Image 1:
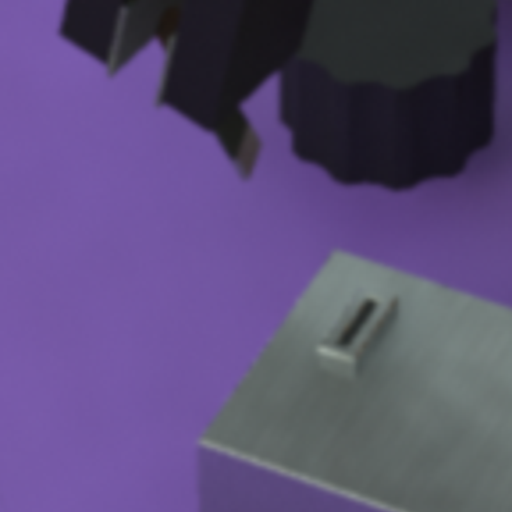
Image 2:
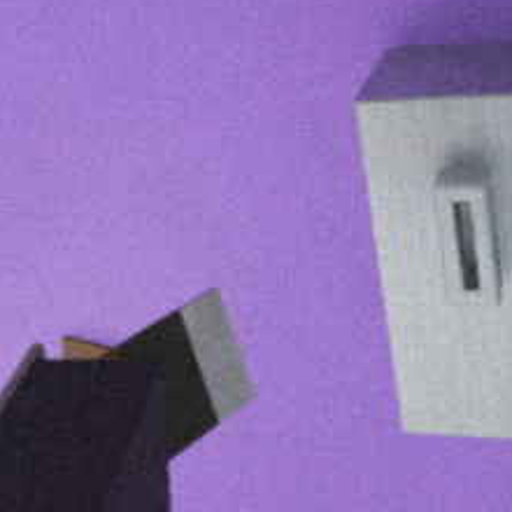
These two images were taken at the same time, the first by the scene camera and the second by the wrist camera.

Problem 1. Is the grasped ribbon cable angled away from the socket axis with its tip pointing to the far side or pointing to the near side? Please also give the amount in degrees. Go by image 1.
16° to the near side
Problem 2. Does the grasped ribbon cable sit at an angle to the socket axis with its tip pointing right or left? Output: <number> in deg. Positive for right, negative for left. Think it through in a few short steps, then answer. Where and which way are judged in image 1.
Tip at (253, 162)
20 mm back along its center line: (186, 54)
If it were straight, that would be at (251, 60)
The difference has a component of 65.5 px left
At about 6.86 px/mm, that's 65.5 / 6.86 = 9.5 mm
Its rear end leans asin(9.5 / 20) = 28° that way, so its tip points right
Final answer: 28
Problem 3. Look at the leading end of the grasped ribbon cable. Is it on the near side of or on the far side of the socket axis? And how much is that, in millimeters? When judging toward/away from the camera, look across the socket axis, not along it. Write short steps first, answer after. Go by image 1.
Image 1: tip at (253, 162), socket at (358, 321)
Image 2: tip at (233, 341), socket at (466, 247)
Let g be the gap along the axis, d the offset away from image 1's camera, and s the offset to the right in image 1
s ≈ -15.6 mm
In image 1 it looks 23.4 mm out along the axis: 0.72 g + 0.7 d + 0.01 s = 23.4
In image 2 it looks 12.6 mm out along the axis: 0.54 g - 0.63 d - 0.55 s = 12.6
Solving: g = 21.2 mm, d = 11.8 mm
Final answer: 11.8 mm to the far side
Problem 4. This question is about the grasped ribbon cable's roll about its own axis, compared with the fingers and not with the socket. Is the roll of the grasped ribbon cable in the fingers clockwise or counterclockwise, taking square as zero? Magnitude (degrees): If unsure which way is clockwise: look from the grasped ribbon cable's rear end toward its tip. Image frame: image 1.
30° counterclockwise
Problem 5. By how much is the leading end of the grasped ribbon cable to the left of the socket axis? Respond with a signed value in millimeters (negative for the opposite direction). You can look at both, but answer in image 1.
15.6
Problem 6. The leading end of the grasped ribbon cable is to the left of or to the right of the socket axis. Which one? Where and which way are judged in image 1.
Left
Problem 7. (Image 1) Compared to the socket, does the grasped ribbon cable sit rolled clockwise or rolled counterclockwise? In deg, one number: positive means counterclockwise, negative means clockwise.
19
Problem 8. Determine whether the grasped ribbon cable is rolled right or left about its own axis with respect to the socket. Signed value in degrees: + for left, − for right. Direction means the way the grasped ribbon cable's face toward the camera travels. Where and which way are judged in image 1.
-19
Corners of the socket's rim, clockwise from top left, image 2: (453, 203), (469, 203), (479, 291), (464, 291)
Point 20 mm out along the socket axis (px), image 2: (445, 374)
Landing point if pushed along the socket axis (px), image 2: (302, 220)
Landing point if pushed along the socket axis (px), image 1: (254, 267)
